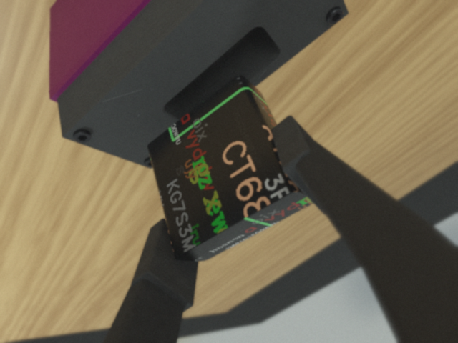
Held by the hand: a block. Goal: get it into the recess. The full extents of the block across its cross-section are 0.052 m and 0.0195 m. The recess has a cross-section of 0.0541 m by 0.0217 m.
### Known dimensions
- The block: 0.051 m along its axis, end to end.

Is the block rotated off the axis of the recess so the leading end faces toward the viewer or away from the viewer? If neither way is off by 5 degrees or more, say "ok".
ok
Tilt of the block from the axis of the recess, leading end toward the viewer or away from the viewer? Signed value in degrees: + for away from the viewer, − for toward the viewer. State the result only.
-1.0
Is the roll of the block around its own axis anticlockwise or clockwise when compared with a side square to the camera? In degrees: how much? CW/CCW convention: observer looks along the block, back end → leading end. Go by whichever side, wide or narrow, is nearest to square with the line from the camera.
26.0 degrees anticlockwise
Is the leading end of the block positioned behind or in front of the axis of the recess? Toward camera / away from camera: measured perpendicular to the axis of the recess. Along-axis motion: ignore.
Behind
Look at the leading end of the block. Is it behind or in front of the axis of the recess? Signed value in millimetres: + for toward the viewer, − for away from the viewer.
-3.1
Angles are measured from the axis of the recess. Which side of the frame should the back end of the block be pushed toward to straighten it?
Right
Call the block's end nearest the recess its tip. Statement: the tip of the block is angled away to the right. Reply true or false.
true
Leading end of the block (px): (203, 121)
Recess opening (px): (221, 81)
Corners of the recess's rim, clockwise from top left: (160, 108), (259, 22), (283, 53), (191, 126)
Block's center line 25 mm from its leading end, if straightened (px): (223, 168)
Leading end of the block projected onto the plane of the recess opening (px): (194, 99)
